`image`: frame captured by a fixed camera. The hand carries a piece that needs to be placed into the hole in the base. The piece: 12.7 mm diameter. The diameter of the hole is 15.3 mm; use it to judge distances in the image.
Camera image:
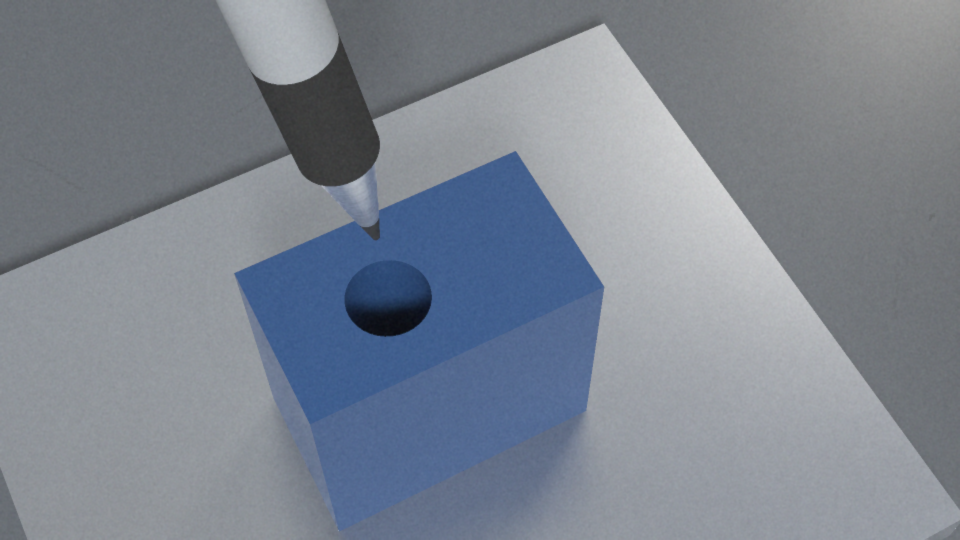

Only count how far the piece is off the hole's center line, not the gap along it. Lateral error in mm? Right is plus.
-0.7 mm
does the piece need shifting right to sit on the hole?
yes
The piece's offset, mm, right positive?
-0.7 mm
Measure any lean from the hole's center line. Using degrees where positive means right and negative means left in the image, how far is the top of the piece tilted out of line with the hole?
-9°
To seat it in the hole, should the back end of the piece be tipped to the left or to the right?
right
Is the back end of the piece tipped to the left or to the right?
left
